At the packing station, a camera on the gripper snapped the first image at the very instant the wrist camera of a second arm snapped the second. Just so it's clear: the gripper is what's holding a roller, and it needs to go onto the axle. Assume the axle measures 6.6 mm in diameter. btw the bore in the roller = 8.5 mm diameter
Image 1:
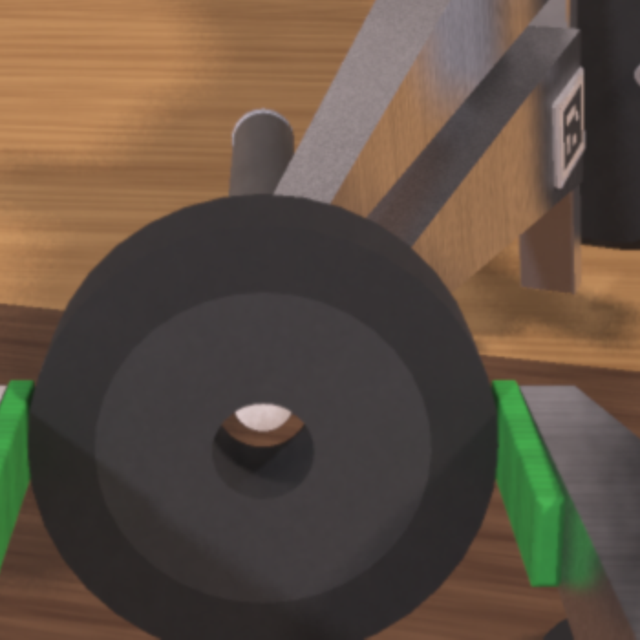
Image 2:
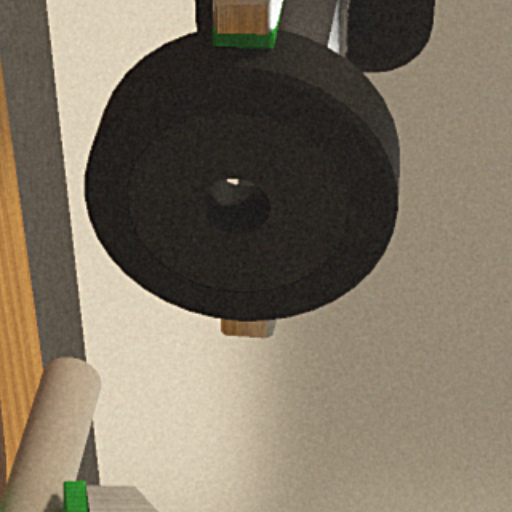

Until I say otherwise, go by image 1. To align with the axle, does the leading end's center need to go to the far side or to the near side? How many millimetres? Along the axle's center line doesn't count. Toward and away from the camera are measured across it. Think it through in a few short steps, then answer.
Image 1: leading end at [262, 402], axle at [263, 403]
Image 2: leading end at [236, 206], axle at [72, 379]
Let g be the gap along the axis, d the offset away from image 1's camera, and s the offset to the right in image 1
s ≈ -0.1 mm
In image 1 it looks -0.1 mm out along the axis: 0.38 g + 0.92 d = -0.1
In image 2 it looks 26.6 mm out along the axis: 0.71 g - 0.21 d + 0.68 s = 26.6
Solving: g = 33.4 mm, d = -13.9 mm
So: far side, 13.9 mm
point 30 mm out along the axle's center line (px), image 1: [263, 527]
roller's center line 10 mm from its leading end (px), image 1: [263, 449]
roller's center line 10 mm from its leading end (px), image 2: [244, 161]
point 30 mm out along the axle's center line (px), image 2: [120, 218]
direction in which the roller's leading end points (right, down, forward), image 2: [-0.23, 0.65, -0.73]
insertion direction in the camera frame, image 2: [-0.23, 0.64, -0.73]
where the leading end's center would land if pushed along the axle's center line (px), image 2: [200, 390]
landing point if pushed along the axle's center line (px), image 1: [262, 284]
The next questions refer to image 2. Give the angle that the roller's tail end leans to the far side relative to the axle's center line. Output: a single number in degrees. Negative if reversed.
0
